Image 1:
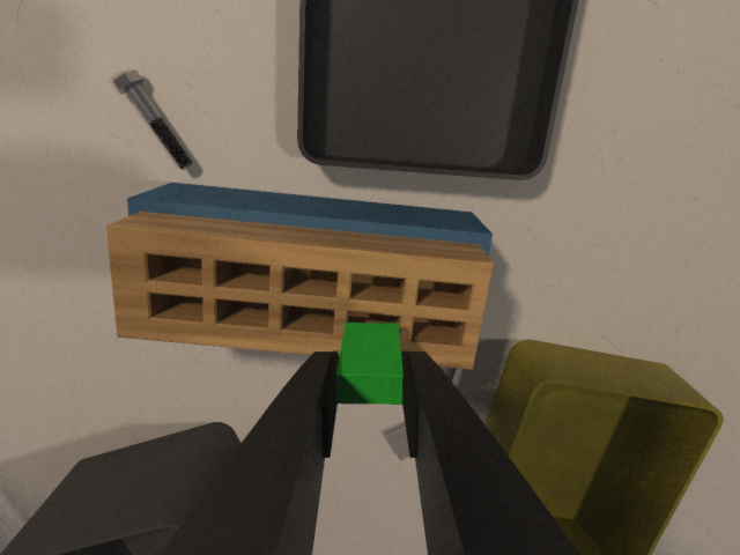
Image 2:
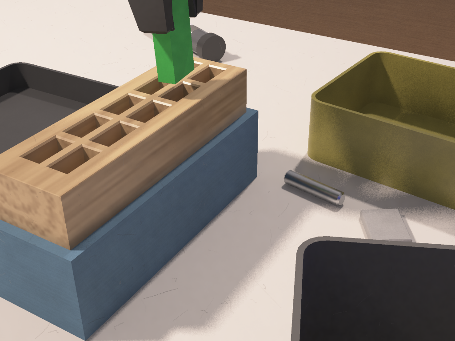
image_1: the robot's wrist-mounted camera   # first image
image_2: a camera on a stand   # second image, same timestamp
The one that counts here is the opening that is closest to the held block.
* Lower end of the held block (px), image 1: (371, 334)
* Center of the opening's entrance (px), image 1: (373, 326)
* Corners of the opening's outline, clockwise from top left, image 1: (348, 312), (400, 317), (397, 340), (346, 336)
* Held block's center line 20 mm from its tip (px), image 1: (370, 357)
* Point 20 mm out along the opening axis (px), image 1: (373, 350)
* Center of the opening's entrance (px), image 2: (179, 91)
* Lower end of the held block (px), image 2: (176, 75)
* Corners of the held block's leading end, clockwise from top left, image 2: (158, 82), (178, 67), (194, 69), (175, 84)
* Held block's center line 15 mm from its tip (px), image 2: (173, 49)
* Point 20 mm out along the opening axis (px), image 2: (177, 56)
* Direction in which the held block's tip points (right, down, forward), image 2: [0.06, 0.85, 0.52]
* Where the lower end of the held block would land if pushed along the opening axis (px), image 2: (177, 91)
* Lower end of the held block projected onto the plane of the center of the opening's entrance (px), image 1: (371, 324)

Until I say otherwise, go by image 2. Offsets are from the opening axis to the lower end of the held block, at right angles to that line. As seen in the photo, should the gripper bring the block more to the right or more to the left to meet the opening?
It should bring it more to the right.

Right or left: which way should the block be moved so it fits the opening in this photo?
right

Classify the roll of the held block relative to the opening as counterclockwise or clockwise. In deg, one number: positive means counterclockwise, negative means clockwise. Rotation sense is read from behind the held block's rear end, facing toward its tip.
6

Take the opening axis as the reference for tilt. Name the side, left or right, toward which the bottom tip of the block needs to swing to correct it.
left

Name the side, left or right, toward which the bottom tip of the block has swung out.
right
